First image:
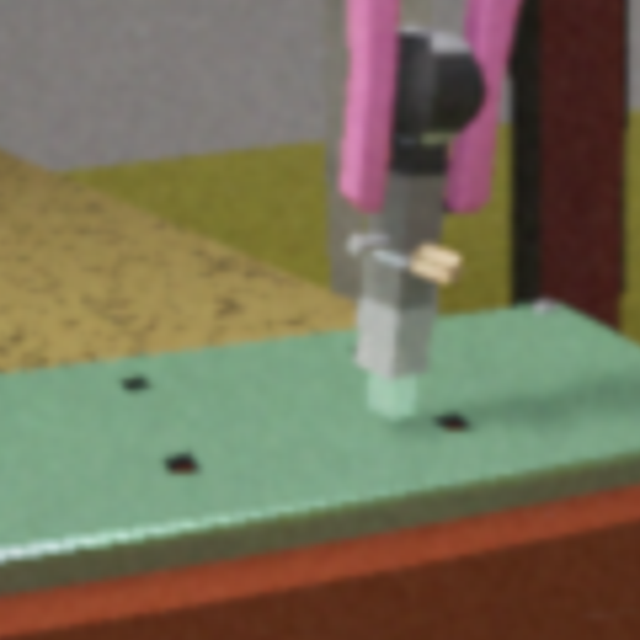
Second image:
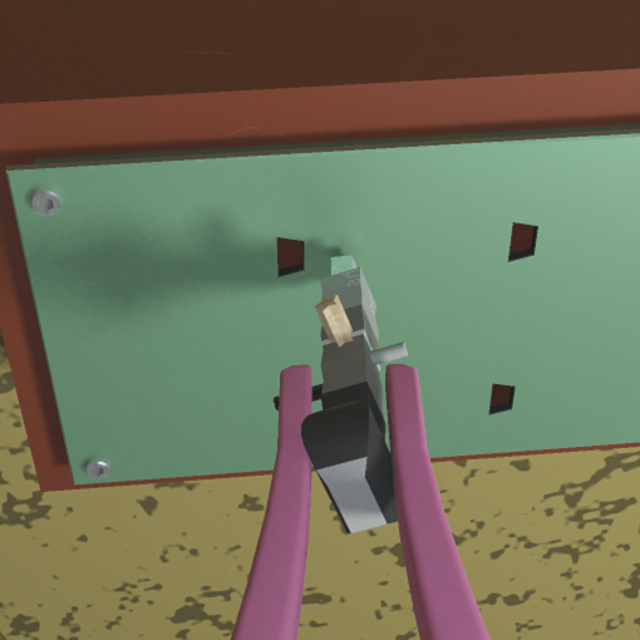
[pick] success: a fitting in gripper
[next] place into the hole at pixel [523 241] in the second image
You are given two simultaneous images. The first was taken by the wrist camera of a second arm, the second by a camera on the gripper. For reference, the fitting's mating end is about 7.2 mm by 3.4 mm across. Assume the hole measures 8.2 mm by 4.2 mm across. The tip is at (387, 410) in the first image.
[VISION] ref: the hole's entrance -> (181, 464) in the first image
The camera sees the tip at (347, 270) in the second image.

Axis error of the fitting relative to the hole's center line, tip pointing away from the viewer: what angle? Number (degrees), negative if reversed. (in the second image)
+5
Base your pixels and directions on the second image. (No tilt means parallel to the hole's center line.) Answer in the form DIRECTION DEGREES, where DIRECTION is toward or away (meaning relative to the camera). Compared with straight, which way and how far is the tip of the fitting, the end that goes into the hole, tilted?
away 5
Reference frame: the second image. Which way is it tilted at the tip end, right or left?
right
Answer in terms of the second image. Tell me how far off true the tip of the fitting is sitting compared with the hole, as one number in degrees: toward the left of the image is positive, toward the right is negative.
-4°
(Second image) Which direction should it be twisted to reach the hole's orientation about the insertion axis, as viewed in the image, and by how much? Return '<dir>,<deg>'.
clockwise,19
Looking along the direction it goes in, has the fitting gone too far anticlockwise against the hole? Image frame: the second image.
Yes
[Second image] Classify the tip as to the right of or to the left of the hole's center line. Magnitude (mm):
left, 30 mm
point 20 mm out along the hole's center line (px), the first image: (169, 324)
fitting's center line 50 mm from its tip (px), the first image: (419, 63)
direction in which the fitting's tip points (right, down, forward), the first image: [-0.10, 0.95, 0.29]
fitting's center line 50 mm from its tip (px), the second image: (356, 481)
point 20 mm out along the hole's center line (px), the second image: (553, 316)
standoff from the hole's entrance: 3 mm
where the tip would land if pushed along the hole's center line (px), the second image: (345, 260)
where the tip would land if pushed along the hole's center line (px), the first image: (388, 428)
